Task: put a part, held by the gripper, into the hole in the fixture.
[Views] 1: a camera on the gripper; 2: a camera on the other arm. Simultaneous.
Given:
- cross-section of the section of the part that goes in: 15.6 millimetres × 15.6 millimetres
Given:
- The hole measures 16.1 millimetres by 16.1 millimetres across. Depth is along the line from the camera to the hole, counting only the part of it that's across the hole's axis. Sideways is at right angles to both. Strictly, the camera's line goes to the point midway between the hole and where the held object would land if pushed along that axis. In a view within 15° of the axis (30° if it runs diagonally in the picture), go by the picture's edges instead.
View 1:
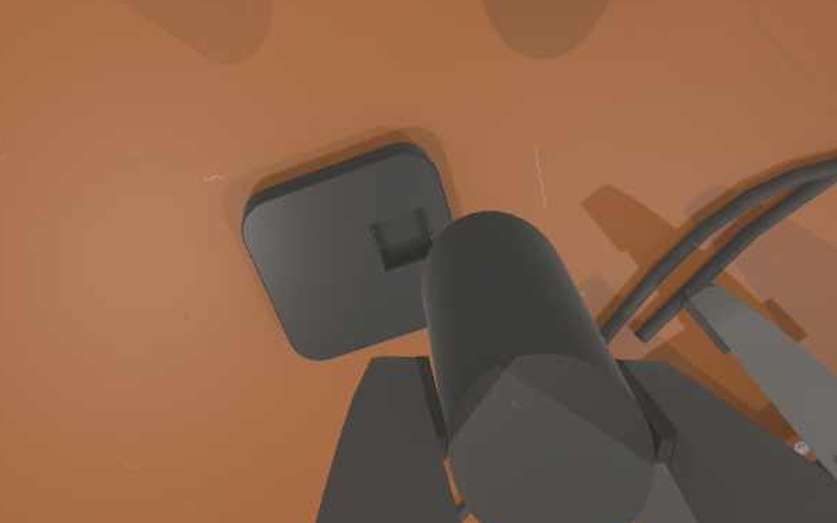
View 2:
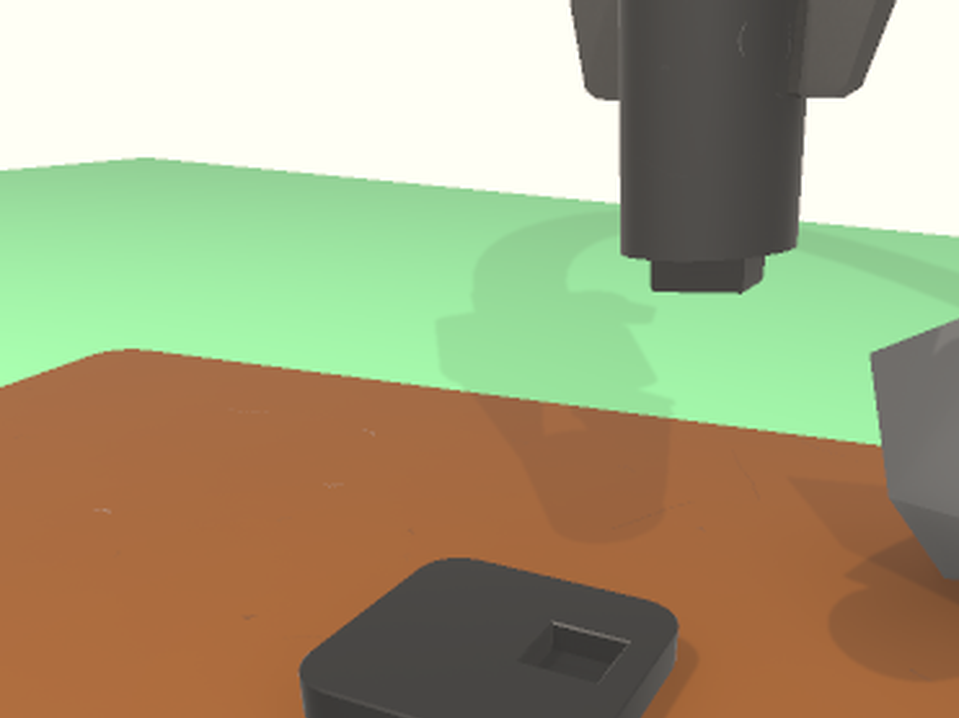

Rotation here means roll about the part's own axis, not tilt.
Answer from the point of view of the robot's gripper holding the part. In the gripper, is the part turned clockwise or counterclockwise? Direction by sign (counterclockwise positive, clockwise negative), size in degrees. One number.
22

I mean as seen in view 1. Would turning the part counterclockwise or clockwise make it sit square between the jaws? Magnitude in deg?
clockwise, 22°
